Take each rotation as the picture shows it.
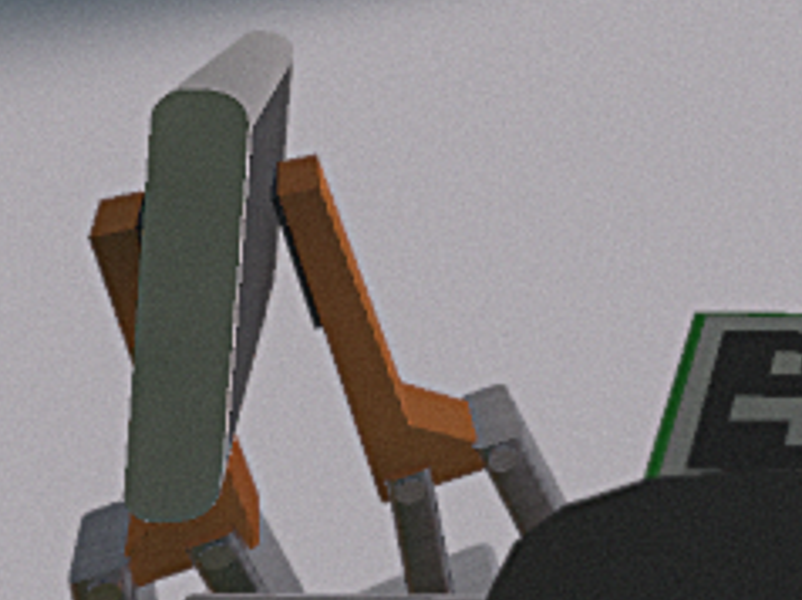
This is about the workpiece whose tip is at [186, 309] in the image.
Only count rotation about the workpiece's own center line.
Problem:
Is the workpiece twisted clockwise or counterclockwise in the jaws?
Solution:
clockwise
